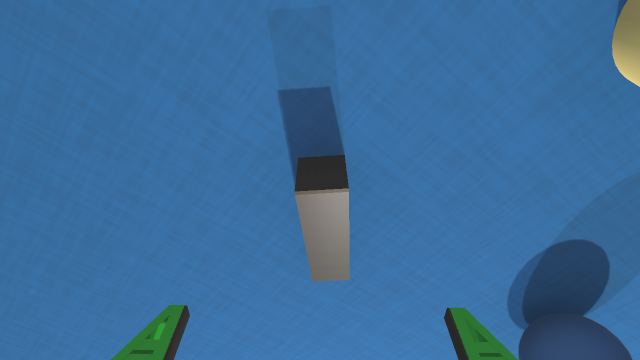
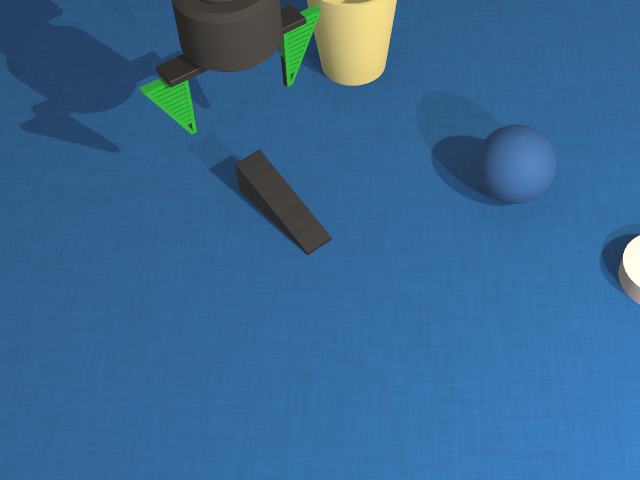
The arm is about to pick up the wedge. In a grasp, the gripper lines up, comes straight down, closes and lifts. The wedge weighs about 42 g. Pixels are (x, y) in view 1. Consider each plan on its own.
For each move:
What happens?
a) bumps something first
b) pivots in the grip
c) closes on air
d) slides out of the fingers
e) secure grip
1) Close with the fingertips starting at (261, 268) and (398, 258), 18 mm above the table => c
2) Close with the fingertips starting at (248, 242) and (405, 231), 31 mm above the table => c
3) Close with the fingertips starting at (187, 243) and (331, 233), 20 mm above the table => a
